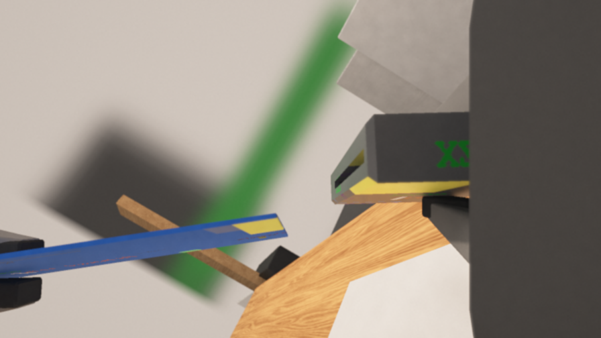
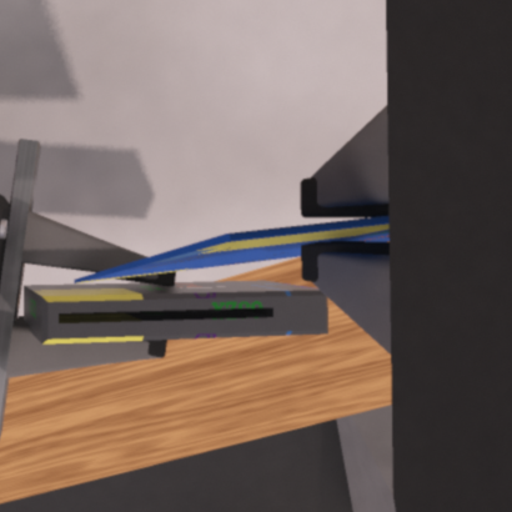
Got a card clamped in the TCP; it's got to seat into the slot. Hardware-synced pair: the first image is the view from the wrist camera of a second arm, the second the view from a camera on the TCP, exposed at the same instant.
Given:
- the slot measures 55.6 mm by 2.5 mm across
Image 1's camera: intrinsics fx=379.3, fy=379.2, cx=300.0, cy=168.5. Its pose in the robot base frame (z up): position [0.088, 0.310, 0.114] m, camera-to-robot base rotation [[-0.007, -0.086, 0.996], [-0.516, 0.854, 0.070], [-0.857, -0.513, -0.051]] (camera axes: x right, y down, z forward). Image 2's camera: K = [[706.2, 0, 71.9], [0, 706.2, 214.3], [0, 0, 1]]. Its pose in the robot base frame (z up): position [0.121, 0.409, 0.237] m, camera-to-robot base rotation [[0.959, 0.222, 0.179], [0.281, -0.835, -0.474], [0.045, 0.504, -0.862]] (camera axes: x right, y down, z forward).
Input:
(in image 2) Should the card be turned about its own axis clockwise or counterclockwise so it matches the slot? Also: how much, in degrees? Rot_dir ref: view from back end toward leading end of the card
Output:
clockwise, 5.6°

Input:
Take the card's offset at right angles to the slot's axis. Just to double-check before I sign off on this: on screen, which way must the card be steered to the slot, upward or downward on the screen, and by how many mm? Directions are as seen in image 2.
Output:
Downward, 12 mm

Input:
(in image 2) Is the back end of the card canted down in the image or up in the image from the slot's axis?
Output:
up

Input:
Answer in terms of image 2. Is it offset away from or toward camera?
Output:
Toward

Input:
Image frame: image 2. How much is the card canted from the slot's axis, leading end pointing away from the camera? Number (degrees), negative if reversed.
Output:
2.3

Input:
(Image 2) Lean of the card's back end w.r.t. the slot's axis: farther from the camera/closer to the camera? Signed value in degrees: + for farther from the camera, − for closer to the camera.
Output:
-2.3

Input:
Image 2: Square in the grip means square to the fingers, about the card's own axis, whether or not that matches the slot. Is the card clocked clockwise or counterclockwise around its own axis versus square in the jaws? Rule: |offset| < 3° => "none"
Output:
counterclockwise
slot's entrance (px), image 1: (345, 174)
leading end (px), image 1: (284, 228)
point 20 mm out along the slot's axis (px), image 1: (263, 177)
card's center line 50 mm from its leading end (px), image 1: (75, 259)
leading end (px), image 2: (190, 267)
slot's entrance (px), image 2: (169, 315)
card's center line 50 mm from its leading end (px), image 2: (298, 245)
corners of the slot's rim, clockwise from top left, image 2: (58, 313), (273, 307), (273, 317), (58, 323)
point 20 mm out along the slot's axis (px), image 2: (198, 326)
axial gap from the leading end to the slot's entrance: 15 mm
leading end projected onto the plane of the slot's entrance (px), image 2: (168, 264)
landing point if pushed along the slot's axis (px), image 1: (347, 226)
